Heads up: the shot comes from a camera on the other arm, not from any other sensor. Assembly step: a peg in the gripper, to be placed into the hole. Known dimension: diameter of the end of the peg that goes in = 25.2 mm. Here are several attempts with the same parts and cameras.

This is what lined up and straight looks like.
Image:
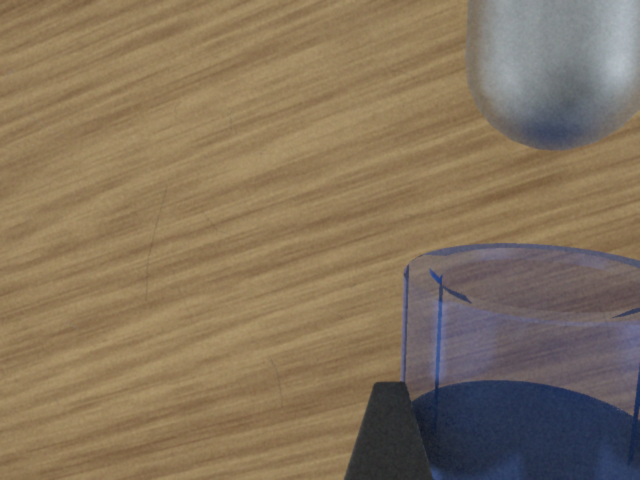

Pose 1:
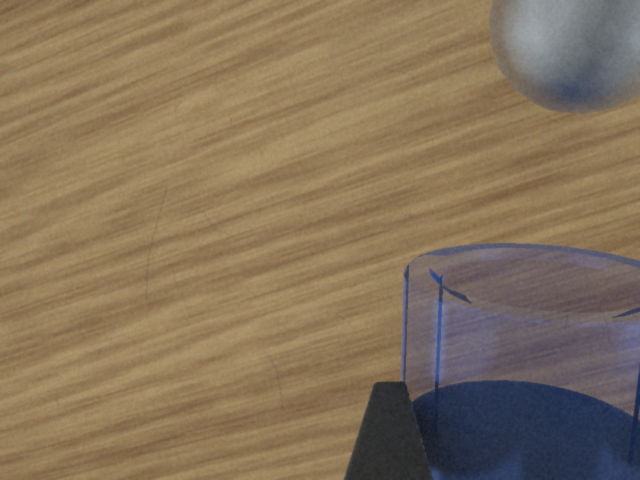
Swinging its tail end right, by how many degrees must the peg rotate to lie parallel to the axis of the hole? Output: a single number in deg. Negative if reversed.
-18.6
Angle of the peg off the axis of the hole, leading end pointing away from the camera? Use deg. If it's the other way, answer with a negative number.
+9.9
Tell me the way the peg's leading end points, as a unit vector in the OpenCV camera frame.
[-0.25, 0.85, 0.47]

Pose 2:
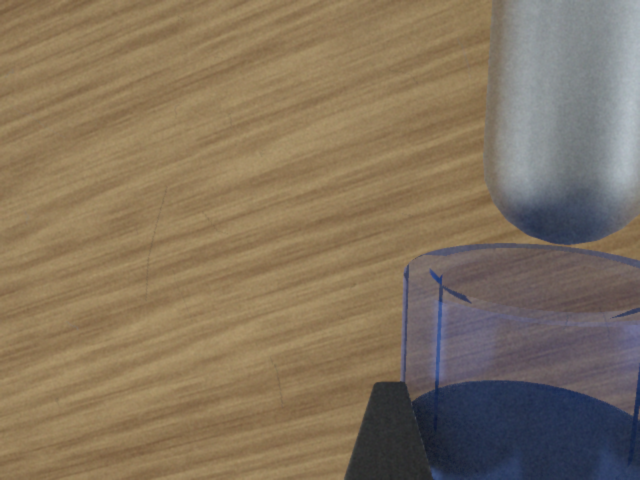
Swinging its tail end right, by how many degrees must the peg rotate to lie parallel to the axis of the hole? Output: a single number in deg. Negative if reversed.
-0.1
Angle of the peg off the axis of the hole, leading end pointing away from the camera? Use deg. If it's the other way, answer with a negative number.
0.0
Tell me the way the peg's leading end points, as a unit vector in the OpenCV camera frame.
[0.00, 0.97, 0.23]

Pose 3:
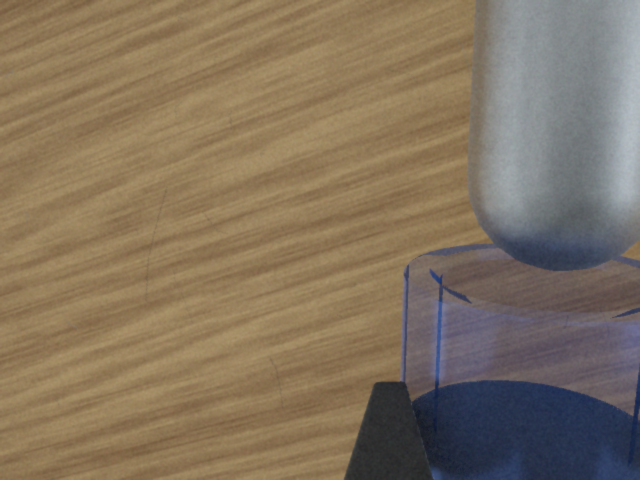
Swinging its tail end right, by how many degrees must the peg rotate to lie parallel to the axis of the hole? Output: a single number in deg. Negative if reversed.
+0.1
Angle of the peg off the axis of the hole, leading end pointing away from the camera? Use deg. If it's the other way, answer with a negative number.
+0.1
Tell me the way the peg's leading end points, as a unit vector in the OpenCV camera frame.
[0.00, 0.97, 0.23]

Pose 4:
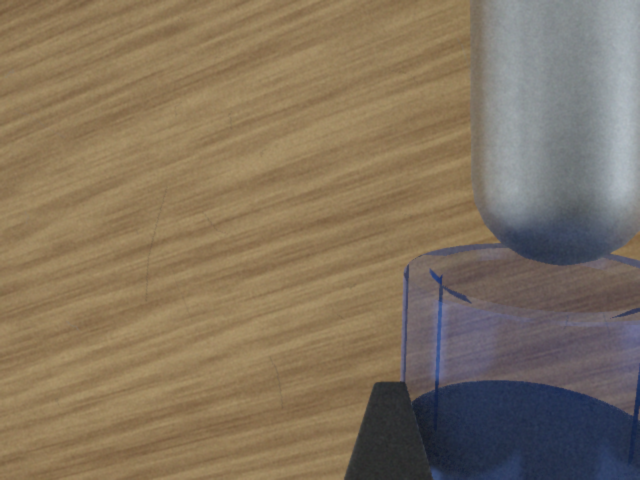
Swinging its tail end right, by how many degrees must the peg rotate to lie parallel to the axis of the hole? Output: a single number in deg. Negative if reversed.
+3.2
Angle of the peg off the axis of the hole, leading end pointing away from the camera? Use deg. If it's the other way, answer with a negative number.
-0.1
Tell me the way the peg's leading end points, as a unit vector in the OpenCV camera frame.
[0.05, 0.98, 0.21]

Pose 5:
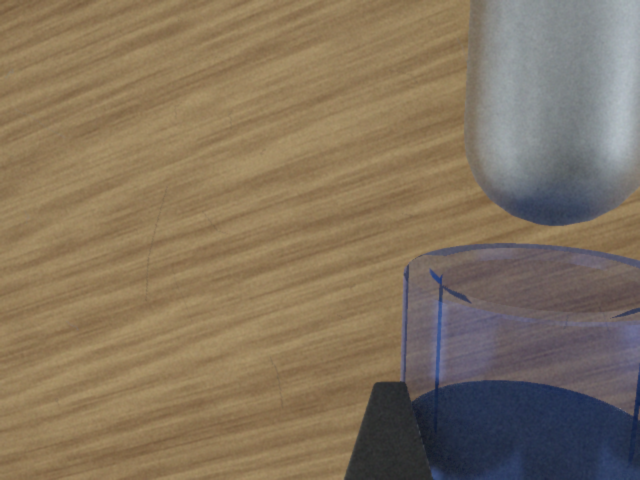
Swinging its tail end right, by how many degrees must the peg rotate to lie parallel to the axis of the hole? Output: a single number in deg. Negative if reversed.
0.0
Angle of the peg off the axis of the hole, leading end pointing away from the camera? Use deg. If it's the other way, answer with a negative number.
-0.1
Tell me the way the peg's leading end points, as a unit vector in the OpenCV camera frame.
[0.00, 0.97, 0.23]

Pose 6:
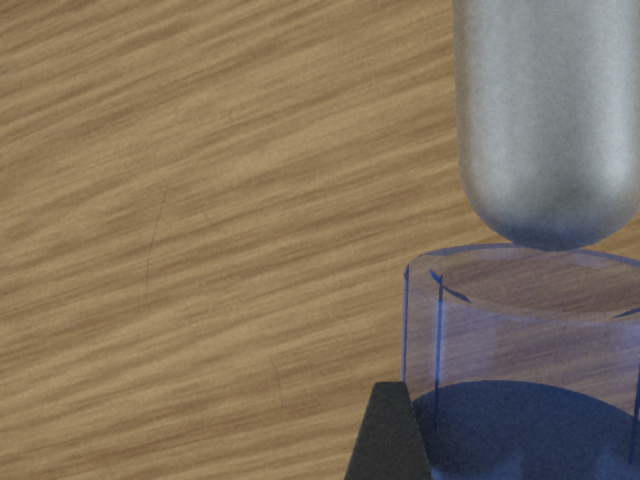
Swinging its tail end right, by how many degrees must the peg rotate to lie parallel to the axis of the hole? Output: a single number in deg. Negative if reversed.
+4.6
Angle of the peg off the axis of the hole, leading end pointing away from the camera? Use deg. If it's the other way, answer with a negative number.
-0.6
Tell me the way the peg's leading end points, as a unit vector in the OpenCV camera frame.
[0.07, 0.98, 0.19]

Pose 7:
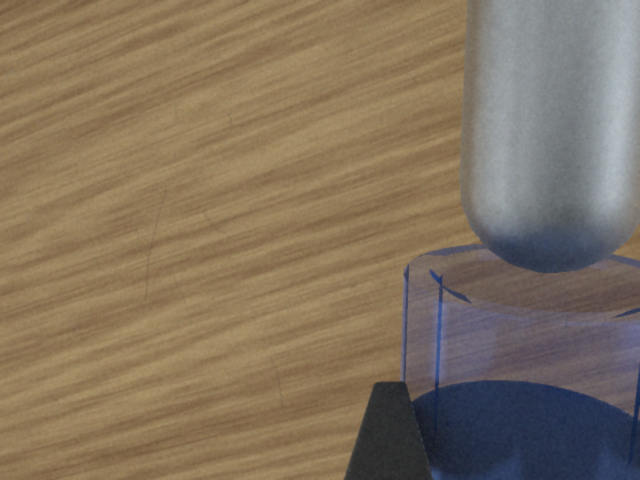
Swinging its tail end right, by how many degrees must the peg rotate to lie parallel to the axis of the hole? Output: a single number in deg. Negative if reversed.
+0.1
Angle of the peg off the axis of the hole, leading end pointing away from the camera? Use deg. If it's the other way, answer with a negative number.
+0.1
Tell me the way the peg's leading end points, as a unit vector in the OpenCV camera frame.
[0.00, 0.97, 0.23]
